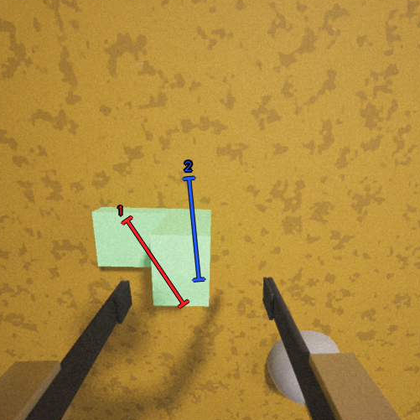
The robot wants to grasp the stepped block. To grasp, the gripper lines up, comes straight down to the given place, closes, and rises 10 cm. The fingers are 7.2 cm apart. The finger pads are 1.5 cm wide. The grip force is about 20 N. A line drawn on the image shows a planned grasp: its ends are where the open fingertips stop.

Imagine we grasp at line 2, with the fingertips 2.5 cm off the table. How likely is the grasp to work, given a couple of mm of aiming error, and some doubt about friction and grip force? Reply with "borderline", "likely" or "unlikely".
likely
